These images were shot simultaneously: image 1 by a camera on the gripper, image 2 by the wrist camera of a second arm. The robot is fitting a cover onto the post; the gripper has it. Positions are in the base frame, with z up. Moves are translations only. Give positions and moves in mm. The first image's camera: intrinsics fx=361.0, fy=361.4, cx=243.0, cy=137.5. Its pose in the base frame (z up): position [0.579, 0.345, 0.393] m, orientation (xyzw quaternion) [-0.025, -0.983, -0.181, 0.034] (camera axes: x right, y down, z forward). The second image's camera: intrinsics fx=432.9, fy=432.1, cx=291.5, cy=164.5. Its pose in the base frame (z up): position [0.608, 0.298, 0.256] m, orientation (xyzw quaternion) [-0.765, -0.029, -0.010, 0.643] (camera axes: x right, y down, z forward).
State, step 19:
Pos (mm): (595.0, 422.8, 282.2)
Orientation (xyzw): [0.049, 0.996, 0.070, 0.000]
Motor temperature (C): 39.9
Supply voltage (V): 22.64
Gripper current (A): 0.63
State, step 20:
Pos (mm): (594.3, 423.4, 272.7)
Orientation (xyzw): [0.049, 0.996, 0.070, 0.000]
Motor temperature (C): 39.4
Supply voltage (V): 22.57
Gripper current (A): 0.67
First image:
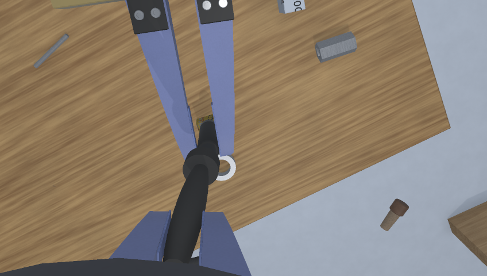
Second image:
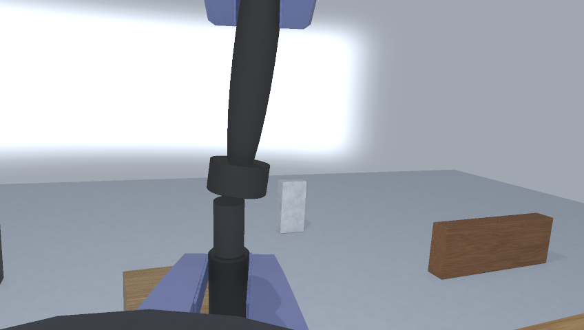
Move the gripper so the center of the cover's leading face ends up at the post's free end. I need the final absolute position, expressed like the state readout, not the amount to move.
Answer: (592.1, 424.0, 269.6)
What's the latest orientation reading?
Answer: [0.049, 0.996, 0.070, 0.000]
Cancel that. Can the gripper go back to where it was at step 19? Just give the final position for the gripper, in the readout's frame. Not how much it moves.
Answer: (595.0, 422.8, 282.2)
